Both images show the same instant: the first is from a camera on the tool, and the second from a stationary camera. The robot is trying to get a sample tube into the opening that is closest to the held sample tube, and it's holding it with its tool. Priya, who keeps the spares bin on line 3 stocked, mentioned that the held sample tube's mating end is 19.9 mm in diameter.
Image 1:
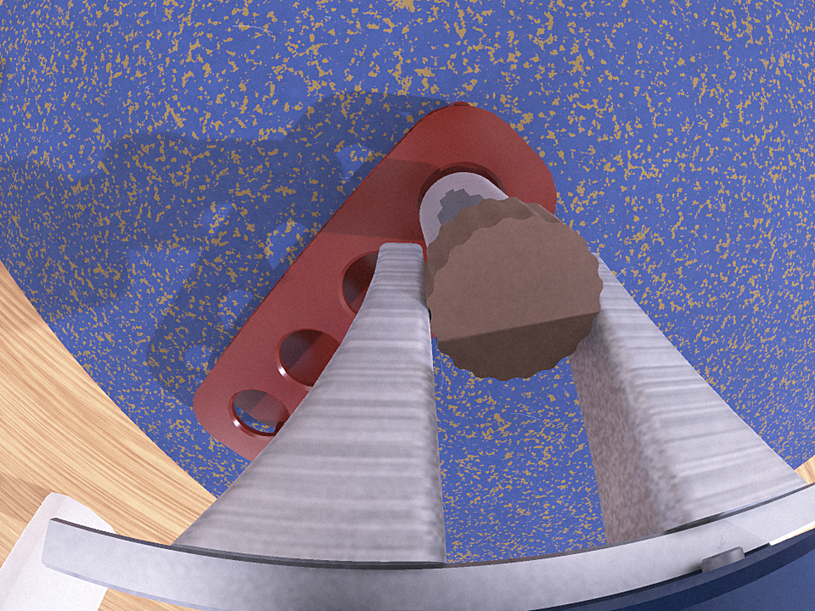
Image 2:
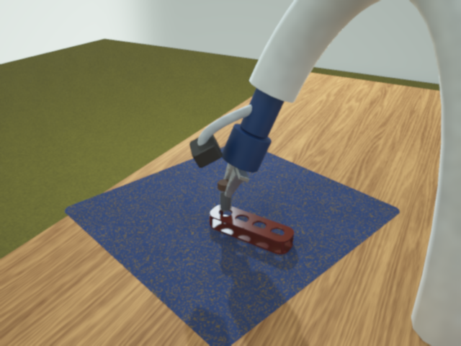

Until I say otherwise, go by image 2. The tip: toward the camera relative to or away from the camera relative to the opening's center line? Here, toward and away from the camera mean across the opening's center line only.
toward

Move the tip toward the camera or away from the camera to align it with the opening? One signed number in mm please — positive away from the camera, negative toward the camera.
0.8

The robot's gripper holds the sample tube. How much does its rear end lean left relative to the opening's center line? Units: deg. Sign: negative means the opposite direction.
0

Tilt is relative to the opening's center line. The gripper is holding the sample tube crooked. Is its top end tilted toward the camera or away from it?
away

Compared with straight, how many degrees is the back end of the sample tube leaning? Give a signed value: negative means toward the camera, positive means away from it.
+5°
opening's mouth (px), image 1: x=463, y=207
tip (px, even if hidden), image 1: x=462, y=213
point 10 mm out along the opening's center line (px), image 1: x=467, y=217
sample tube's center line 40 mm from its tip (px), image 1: x=506, y=284
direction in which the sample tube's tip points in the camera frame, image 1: [-0.05, -0.45, 0.89]
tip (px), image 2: x=225, y=208
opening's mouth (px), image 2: x=225, y=212
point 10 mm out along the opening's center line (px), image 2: x=225, y=206
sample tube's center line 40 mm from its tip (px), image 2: x=225, y=186
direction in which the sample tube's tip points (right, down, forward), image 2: [-0.01, 0.92, 0.40]
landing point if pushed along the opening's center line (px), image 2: x=225, y=212
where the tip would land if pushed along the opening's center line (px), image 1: x=459, y=206

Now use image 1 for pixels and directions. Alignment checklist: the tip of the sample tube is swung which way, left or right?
left

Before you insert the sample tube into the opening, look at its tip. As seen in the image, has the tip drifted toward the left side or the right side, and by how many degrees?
The left side, 5 degrees
